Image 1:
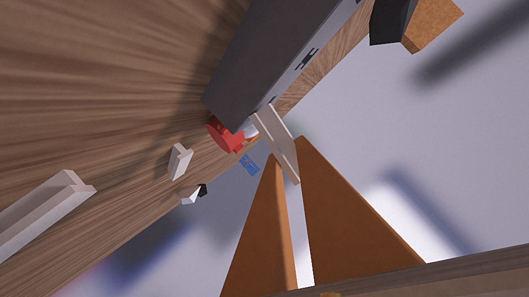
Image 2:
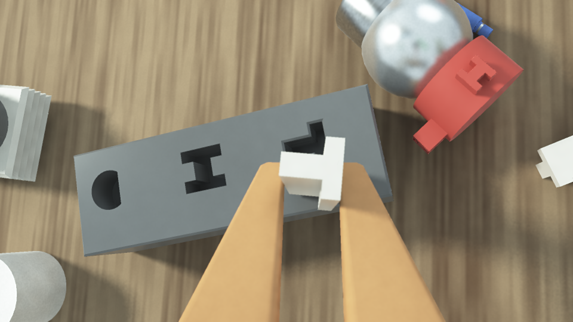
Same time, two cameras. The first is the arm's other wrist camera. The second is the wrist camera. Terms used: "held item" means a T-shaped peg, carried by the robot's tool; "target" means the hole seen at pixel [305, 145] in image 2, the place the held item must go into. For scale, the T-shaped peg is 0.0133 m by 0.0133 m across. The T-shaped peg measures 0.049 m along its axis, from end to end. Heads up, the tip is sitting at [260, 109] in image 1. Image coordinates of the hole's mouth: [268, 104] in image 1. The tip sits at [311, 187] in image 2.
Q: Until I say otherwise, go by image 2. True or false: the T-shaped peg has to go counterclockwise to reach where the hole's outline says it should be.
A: True.

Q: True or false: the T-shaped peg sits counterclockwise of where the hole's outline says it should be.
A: False.

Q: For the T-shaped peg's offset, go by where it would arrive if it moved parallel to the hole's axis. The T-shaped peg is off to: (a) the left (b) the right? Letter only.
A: b

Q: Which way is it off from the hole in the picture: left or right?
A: Right

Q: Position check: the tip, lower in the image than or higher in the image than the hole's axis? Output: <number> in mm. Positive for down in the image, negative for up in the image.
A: 13.5

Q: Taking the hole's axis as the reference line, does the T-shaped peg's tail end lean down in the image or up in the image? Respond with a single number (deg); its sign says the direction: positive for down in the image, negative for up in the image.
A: -1

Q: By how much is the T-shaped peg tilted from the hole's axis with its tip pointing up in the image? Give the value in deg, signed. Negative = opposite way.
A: -1

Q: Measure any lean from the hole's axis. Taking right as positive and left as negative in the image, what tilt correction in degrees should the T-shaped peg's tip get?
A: 10°
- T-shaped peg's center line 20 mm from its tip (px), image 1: [279, 137]
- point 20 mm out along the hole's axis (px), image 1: [289, 126]
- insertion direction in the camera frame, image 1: [-0.68, -0.74, 0.03]
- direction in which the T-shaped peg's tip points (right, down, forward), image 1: [-0.56, -0.83, -0.06]
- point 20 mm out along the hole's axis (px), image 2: [291, 134]
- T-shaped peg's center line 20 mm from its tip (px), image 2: [311, 180]
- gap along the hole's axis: 1.5 mm
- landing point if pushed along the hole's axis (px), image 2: [312, 187]
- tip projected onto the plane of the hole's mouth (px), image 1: [259, 108]

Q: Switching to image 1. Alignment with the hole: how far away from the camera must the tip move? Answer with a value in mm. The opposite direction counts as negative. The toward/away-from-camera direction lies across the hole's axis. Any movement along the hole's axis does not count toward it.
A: 12.2

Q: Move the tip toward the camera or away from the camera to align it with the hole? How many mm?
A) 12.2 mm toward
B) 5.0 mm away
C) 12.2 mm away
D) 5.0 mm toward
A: C

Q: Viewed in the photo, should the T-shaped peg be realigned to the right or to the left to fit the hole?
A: Right

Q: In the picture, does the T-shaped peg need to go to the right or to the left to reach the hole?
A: It needs to go to the right.
